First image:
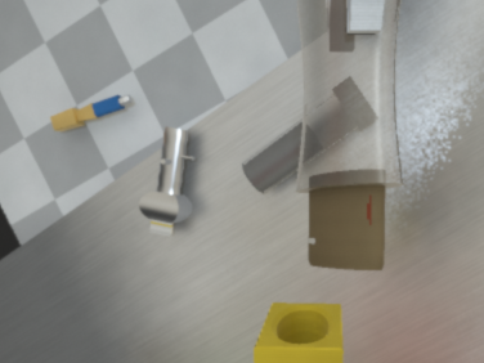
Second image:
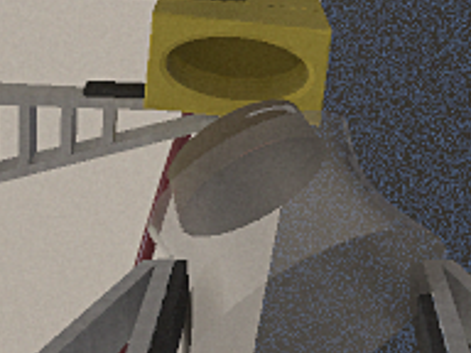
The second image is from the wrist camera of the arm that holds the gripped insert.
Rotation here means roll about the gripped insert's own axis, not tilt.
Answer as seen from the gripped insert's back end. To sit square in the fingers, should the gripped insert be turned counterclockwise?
no
